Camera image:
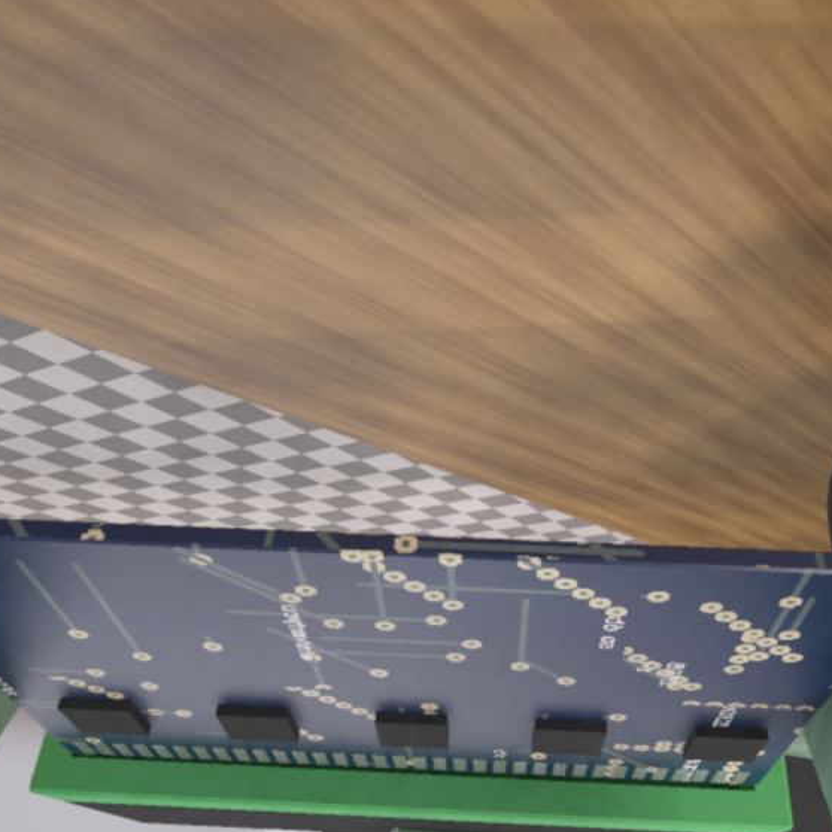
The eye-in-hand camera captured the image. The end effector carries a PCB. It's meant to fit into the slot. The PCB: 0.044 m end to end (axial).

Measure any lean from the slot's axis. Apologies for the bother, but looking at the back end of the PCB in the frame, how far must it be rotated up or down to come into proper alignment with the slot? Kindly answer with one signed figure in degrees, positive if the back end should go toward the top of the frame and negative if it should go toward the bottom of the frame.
-9°
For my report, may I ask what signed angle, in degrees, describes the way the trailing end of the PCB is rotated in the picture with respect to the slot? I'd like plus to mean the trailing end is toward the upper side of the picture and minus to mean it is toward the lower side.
+9°
